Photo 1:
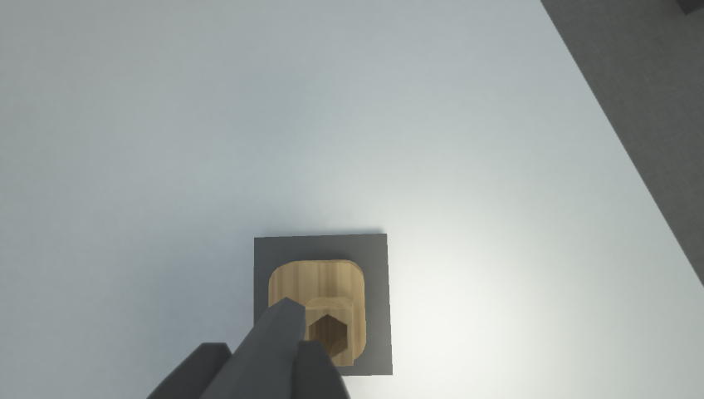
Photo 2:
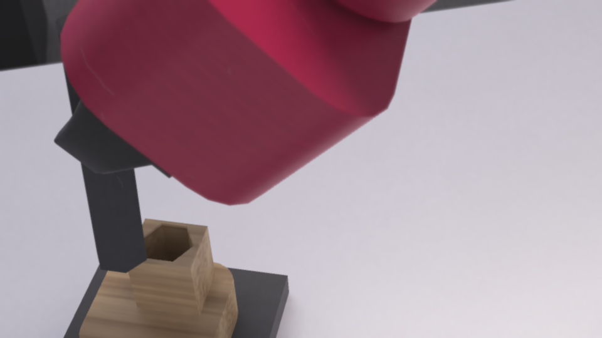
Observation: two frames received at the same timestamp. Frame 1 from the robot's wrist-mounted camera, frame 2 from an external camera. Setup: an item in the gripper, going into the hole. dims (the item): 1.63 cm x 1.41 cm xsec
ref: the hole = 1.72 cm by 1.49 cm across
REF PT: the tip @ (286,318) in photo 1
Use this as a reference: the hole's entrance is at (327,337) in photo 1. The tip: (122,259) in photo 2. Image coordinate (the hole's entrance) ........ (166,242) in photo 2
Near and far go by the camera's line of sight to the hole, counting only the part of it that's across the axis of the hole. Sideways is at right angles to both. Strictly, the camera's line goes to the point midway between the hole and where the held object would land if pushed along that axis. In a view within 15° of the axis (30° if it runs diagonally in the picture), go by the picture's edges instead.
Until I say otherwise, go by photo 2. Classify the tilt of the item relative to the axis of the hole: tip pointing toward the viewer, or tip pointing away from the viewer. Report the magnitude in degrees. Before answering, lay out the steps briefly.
If it were straight, the item would be seen about 44° from end-on
It's seen about 50° from end-on
Its back end leans 50 - 44 = 6° away from the viewer, so its tip points toward the viewer
Final answer: toward, 6°
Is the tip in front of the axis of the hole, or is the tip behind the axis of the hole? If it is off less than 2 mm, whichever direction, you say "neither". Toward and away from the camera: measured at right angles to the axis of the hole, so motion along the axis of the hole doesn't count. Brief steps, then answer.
Photo 2: tip at (122,259), hole at (166,242)
Photo 1: tip at (286,318), hole at (327,337)
Let g be the gap along the axis, d the offset away from photo 2's camera, and s the offset to the right in photo 2
s ≈ -14.6 mm
In photo 2 it looks -2.3 mm out along the axis: 0.7 g + 0.71 d + 0.02 s = -2.3
In photo 1 it looks -1.2 mm out along the axis: 0.31 g - 0.71 d + 0.63 s = -1.2
Solving: g = 5.9 mm, d = -8.7 mm
Final answer: in front
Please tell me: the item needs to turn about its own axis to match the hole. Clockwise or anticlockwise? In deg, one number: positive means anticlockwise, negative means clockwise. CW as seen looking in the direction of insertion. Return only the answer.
0
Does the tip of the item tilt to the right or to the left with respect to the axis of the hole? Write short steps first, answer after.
Tip at (122,259)
30 mm back along its center line: (109,180)
If it were straight, that would be at (104,188)
The difference has a component of 6.6 px to the right
At about 3.55 px/mm, that's 6.6 / 3.55 = 1.9 mm
Its back end leans asin(1.9 / 30) = 4° that way, so its tip points to the left
Final answer: left
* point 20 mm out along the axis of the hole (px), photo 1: (321,356)
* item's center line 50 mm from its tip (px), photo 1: (261,378)
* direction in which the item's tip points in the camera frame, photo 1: [-0.10, 0.12, 0.99]
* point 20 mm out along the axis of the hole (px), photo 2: (157,197)
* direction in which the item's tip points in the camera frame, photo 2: [0.01, 0.82, 0.58]
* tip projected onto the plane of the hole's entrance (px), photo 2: (125,272)
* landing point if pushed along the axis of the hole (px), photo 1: (290,314)
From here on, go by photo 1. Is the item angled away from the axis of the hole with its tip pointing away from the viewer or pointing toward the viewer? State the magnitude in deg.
away, 4°
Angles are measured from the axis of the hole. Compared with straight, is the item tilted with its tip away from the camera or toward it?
It's tilted with its tip away from the camera.
